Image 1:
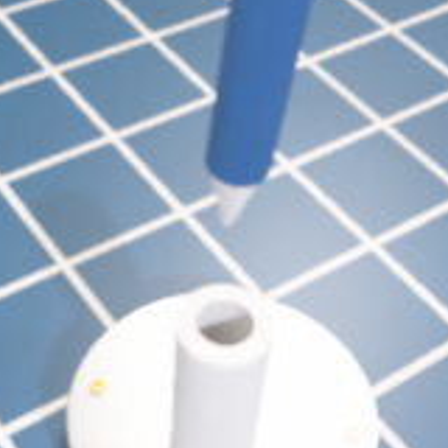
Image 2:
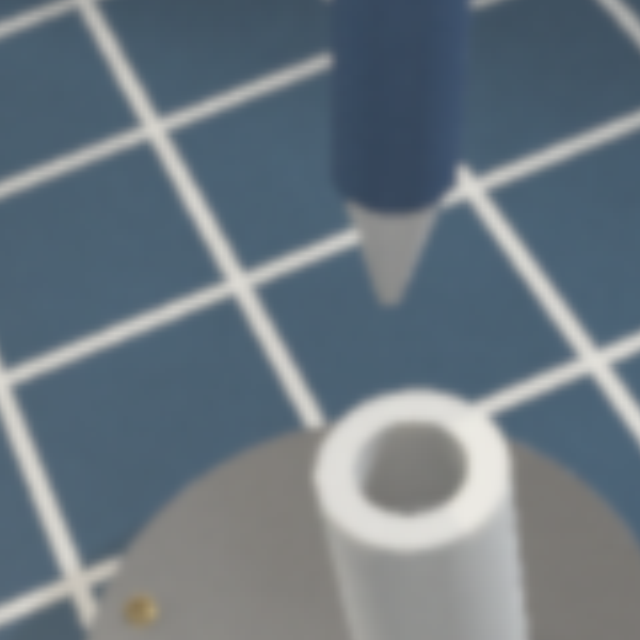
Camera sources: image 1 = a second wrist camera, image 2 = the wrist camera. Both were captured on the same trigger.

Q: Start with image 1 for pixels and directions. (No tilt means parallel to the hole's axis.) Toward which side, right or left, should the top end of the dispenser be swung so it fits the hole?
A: left

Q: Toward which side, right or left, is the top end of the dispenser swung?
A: right

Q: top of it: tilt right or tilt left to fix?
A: left

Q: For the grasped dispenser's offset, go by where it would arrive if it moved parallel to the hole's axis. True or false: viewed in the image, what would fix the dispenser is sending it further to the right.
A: True

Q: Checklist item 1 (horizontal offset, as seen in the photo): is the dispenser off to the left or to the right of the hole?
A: Left

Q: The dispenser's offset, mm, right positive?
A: -2.2 mm

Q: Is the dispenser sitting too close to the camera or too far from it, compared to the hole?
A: Too close

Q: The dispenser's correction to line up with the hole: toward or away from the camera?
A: Away

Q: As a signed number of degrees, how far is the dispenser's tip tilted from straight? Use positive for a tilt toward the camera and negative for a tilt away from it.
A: -7.0°

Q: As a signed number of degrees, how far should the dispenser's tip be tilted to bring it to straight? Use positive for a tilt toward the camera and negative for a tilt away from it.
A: +7.0°

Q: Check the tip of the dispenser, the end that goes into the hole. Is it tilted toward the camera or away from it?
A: Away from it
